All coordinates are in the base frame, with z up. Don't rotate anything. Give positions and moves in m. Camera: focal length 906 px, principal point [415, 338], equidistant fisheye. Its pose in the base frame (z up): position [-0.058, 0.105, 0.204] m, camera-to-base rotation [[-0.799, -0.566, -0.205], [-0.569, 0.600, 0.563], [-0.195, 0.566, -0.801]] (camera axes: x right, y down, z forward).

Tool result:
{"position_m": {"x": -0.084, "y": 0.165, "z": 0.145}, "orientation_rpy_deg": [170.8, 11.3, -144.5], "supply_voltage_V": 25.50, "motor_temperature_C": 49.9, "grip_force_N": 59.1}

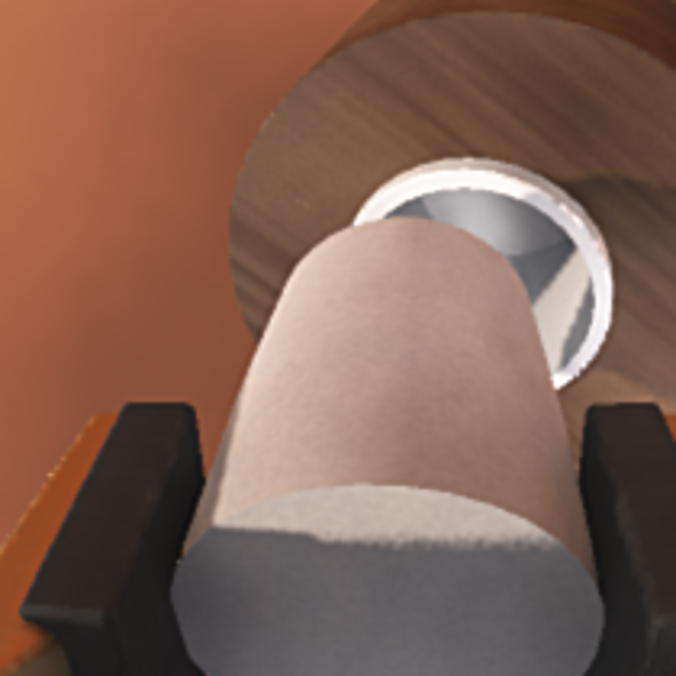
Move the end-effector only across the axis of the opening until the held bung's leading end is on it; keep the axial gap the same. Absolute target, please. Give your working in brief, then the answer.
Now at {"x": -0.084, "y": 0.165, "z": 0.145}
Move by {"x": -0.009, "y": 0.004, "z": 0.000}
x: -0.084 - 0.009 = -0.093
y: 0.165 + 0.004 = 0.169
z: 0.145 + 0.000 = 0.145
=> {"x": -0.093, "y": 0.169, "z": 0.145}

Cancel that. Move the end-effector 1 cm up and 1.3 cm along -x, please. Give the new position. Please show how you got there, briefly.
Now at {"x": -0.084, "y": 0.165, "z": 0.145}
Move by {"x": -0.013, "y": 0.000, "z": 0.010}
x: -0.084 - 0.013 = -0.097
y: 0.165 + 0.000 = 0.165
z: 0.145 + 0.010 = 0.155
=> {"x": -0.097, "y": 0.165, "z": 0.155}
